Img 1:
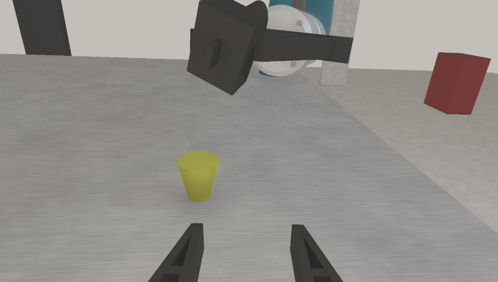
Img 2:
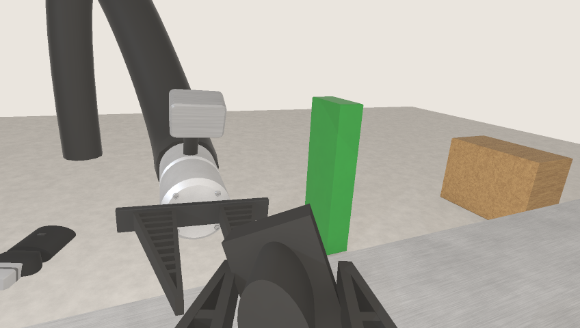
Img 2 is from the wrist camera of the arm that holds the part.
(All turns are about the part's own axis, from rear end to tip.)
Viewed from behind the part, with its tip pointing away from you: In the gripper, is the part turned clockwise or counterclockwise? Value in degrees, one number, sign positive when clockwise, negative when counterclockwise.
-19.1
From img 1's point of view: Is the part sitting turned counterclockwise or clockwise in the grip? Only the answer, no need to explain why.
Clockwise
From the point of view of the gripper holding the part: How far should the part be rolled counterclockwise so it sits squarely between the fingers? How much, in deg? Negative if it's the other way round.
-19.1
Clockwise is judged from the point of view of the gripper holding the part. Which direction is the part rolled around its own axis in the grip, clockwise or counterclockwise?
Counterclockwise
